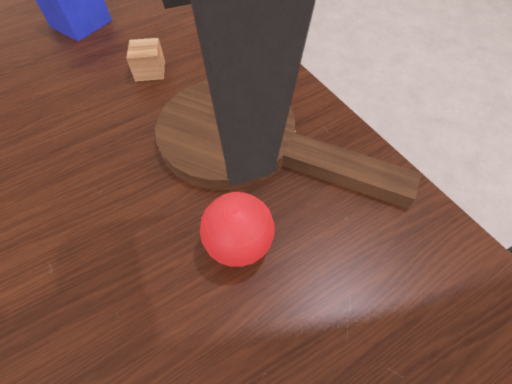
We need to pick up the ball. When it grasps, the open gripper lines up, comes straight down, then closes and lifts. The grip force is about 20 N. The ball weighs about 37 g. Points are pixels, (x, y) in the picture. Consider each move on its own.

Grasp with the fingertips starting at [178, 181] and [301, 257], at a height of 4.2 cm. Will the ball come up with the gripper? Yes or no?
No

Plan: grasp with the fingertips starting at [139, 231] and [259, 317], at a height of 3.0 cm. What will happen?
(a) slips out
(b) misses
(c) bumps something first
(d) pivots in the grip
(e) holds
b

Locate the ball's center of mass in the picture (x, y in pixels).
[237, 229]

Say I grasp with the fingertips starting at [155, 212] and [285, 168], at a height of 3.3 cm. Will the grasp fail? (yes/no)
yes

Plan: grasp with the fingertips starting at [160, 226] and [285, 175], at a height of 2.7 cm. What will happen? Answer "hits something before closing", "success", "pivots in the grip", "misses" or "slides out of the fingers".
slides out of the fingers

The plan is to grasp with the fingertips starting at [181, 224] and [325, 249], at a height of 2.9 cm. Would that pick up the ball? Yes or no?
Yes

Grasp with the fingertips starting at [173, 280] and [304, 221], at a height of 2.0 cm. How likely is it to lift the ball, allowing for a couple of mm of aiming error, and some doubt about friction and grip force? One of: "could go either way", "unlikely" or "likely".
could go either way

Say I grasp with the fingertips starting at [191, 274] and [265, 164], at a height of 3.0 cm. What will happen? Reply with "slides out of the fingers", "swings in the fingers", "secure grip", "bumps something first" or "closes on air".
secure grip

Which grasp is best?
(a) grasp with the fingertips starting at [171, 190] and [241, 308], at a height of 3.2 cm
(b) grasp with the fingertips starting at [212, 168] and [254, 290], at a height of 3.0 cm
(b)

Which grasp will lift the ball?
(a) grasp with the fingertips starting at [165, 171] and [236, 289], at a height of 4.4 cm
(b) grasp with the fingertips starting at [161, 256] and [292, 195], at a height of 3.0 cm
(b)
